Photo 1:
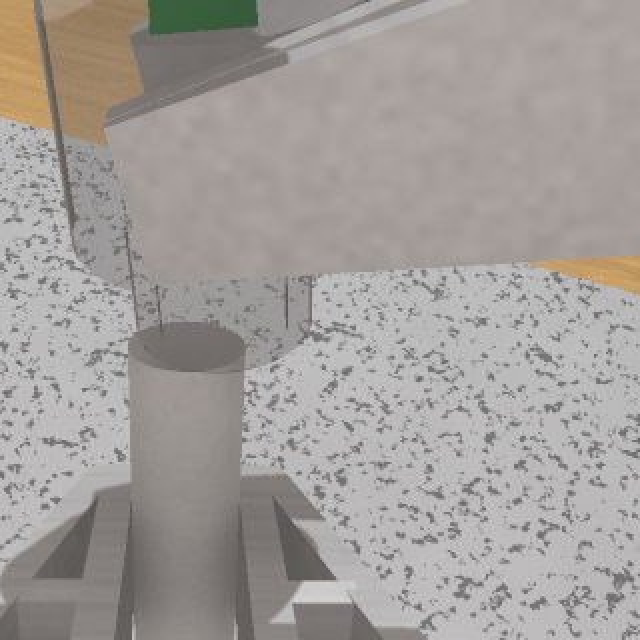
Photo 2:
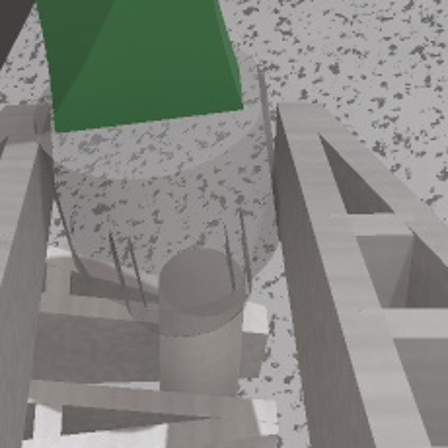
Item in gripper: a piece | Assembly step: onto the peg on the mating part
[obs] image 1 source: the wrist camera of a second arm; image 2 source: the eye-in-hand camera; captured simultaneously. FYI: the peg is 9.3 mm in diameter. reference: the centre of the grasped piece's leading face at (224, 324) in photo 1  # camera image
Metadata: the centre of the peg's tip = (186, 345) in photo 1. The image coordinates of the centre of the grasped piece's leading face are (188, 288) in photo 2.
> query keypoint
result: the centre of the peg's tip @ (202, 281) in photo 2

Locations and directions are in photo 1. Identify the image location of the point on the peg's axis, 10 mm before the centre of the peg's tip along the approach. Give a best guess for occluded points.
(187, 221)
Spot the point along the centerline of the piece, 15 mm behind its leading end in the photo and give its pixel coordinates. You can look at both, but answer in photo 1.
(211, 134)
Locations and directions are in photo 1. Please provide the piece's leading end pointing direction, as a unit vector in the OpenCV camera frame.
[0.08, 0.74, 0.66]
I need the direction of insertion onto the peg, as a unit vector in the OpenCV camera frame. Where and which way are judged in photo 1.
[0.00, 0.84, 0.55]
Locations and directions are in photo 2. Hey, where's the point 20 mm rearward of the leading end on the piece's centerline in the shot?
(157, 140)
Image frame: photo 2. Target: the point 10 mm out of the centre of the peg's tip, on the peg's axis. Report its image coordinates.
(204, 218)
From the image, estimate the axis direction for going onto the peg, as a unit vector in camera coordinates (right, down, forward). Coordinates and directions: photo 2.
[0.00, 0.72, 0.70]
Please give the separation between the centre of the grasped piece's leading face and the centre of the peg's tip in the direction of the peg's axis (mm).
2.5
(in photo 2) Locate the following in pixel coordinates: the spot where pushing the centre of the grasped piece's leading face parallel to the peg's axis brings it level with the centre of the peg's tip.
(188, 303)
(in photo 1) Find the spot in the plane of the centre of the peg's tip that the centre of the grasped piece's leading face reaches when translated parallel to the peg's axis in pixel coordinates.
(223, 354)
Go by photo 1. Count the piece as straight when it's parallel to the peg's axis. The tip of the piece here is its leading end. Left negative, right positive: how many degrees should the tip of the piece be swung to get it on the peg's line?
-5°
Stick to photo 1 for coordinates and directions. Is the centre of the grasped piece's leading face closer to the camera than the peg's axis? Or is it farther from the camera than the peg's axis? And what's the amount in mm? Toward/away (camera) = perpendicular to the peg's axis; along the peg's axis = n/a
1.5 mm closer
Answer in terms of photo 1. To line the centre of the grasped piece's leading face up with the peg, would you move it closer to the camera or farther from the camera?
farther
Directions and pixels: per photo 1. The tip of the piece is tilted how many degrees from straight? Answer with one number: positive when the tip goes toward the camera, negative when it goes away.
-9°
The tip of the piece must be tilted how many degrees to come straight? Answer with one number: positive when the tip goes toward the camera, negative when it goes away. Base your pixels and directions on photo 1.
+9°
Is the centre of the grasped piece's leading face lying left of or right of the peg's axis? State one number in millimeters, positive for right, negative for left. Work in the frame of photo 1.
+2.9
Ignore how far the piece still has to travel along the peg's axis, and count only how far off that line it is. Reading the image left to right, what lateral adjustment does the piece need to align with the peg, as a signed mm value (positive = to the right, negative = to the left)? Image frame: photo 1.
-2.9 mm
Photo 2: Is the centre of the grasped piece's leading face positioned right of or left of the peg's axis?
left
